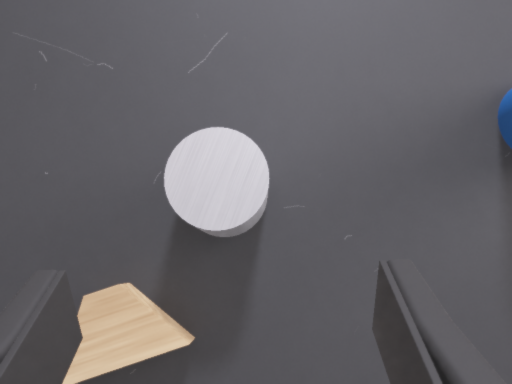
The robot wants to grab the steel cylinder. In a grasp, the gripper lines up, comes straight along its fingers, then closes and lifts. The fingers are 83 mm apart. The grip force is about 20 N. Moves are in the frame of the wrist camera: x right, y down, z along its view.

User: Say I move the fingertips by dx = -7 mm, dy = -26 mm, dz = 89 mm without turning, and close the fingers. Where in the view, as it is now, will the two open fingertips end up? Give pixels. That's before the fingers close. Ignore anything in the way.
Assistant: [133, 202] and [310, 196]

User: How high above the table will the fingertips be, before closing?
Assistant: 32 mm

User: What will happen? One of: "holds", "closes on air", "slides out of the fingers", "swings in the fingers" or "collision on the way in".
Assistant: holds

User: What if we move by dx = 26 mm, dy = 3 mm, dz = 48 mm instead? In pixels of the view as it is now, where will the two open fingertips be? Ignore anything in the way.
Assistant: [193, 282] and [411, 275]

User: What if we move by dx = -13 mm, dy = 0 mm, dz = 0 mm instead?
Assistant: [29, 304] and [329, 295]
